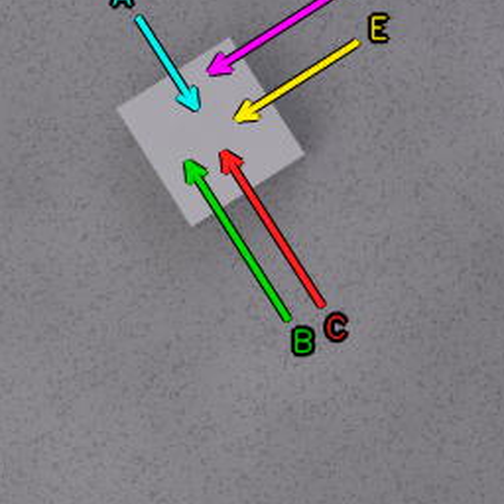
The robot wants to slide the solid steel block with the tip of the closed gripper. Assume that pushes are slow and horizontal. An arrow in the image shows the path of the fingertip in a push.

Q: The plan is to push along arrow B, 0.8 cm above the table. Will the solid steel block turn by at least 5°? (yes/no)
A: yes

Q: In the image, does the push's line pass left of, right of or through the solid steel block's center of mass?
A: Left of it

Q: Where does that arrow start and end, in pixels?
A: From [287, 318] to [188, 163]
